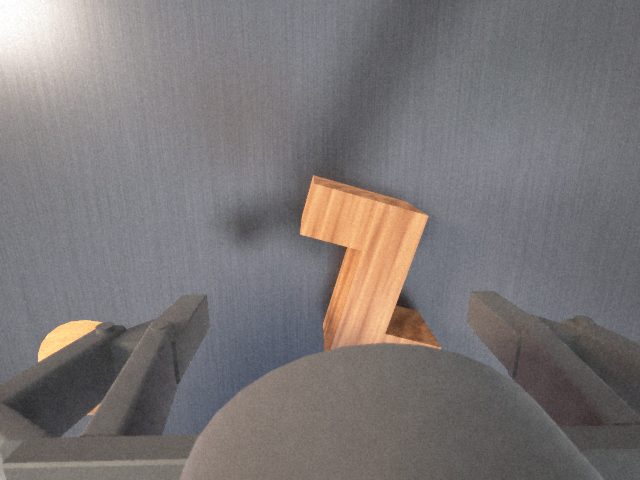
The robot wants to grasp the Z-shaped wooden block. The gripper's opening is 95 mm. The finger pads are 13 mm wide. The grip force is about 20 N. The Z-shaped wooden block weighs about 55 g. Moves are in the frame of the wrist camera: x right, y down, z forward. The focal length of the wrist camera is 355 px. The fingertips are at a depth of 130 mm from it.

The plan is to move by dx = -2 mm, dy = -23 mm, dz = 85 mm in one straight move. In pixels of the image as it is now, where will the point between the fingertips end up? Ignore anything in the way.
(328, 243)

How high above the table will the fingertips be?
-35 mm

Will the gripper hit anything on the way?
Yes
